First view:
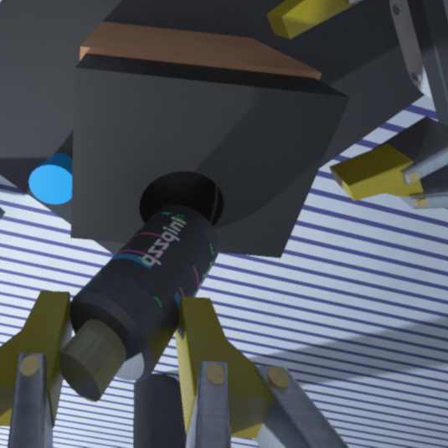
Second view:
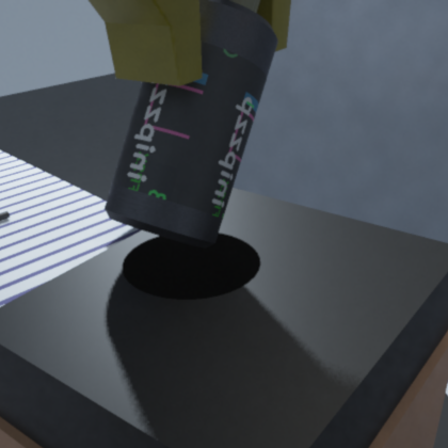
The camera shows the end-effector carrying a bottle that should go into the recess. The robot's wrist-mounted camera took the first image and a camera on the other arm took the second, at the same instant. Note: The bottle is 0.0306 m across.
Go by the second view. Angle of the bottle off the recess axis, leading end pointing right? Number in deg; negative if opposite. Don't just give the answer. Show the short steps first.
Leading end at (157, 233)
50 mm back along its center line: (214, 49)
If it were straight, that would be at (142, 32)
The difference has a component of 73.2 px right
At about 4.14 px/mm, that's 73.2 / 4.14 = 17.7 mm
Its tail end leans asin(17.7 / 50) = 21° that way, so its leading end points left
Final answer: -21
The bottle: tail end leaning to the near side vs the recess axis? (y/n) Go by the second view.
No
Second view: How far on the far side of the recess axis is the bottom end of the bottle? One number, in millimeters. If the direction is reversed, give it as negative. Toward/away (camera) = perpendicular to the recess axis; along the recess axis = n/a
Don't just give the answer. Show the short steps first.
The second view: leading end at (157, 233), recess at (191, 261)
The first view: leading end at (185, 234), recess at (181, 207)
Let g be the gap along the axis, d the offset away from the second view's camera, and s the offset to the right in the second view
s ≈ -8.3 mm
In the second view it looks 8.0 mm out along the axis: 0.87 g + 0.49 d + 0.02 s = 8.0
In the first view it looks -0.2 mm across the axis (right is positive): -0.92 d - 0.4 s = -0.2
Solving: g = 7.2 mm, d = 3.8 mm
Final answer: 3.8
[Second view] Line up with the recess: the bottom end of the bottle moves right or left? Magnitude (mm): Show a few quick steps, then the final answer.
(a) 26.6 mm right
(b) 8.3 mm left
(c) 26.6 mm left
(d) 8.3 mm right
Leading end at (157, 233), recess at (191, 261)
Gap along the axis ≈ 7.2 mm
Pushed straight in, it lands at (159, 256)
Its miss has a component of 31.1 px left
Scale that way ≈ 3.73 px/mm
Offset = 31.1 / 3.73 = 8.3 mm
Final answer: d
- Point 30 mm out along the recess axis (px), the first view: (191, 259)
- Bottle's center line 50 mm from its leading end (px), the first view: (120, 321)
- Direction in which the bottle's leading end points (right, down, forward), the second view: [-0.30, 0.95, 0.06]
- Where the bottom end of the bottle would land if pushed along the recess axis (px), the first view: (183, 223)
